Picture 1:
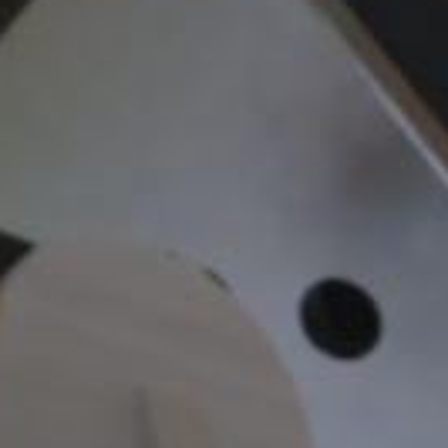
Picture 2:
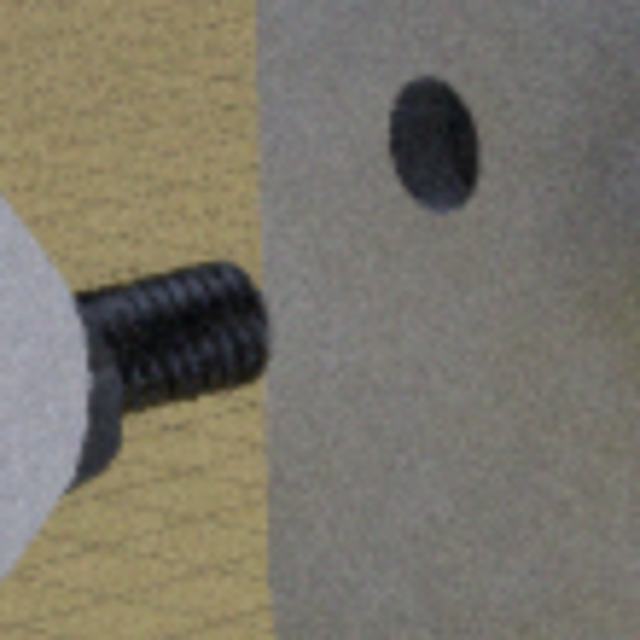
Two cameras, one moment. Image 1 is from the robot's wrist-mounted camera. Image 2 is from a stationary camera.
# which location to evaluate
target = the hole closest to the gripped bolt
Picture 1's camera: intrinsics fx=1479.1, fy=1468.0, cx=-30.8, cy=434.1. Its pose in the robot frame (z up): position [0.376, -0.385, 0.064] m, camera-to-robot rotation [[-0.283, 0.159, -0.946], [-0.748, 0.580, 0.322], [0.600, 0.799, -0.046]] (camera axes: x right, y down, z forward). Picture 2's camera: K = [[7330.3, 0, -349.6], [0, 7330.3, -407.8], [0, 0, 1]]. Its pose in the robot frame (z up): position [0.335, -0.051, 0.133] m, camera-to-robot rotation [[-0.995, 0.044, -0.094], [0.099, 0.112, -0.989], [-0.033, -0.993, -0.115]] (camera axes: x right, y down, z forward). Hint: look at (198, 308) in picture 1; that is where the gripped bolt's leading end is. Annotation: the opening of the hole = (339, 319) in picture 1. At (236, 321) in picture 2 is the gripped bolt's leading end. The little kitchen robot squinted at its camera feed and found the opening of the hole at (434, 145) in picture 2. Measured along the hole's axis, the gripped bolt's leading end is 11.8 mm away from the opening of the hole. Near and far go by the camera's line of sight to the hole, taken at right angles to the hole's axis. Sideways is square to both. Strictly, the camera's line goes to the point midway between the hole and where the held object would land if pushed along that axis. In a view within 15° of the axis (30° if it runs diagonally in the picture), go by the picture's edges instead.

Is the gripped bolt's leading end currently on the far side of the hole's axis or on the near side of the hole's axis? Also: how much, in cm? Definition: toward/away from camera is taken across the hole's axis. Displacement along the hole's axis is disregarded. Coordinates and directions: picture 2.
0.18 cm to the far side
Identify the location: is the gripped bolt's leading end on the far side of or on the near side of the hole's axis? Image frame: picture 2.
Far side
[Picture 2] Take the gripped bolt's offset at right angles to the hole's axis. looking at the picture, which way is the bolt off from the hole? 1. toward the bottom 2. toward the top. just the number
1
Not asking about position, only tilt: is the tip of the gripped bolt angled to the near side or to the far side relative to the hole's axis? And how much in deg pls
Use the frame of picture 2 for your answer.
5.2° to the near side
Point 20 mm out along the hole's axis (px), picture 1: (193, 440)
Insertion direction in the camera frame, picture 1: [0.61, -0.42, 0.67]
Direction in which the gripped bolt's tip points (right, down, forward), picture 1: [0.61, -0.34, 0.72]
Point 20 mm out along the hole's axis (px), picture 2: (91, 207)
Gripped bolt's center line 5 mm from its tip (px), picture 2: (144, 343)
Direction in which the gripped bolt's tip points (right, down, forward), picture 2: [0.86, -0.15, 0.50]
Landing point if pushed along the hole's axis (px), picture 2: (435, 283)
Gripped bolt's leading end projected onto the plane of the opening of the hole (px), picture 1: (284, 247)
